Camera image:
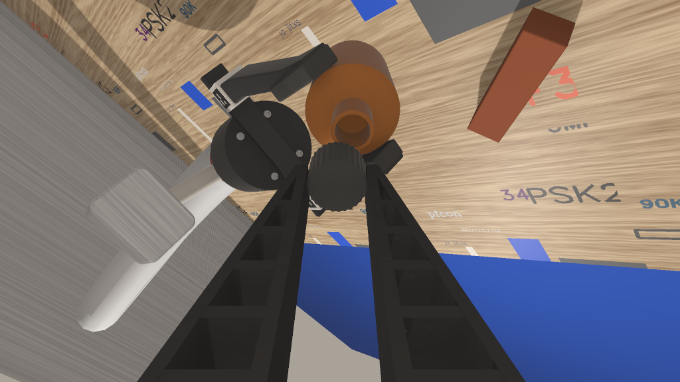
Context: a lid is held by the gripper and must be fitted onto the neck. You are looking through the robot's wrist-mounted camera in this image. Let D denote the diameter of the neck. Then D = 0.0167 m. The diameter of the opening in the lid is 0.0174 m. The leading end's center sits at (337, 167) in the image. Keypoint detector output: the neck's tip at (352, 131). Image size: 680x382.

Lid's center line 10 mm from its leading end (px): (337, 178)
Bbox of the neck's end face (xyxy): [331, 110, 374, 151]
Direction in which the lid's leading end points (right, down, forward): [0.00, -0.51, 0.86]
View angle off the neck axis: 21.0°
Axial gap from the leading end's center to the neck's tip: 0.4 mm
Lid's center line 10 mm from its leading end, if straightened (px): (336, 178)
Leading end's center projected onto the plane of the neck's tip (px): (337, 166)
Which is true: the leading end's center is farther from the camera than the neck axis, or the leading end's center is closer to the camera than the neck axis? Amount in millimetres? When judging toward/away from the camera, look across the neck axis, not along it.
15.2 mm farther
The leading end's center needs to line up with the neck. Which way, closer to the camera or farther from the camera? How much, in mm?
15.2 mm closer
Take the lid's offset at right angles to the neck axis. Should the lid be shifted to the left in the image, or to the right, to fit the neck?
It should be shifted to the right.
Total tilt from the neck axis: 1.3°
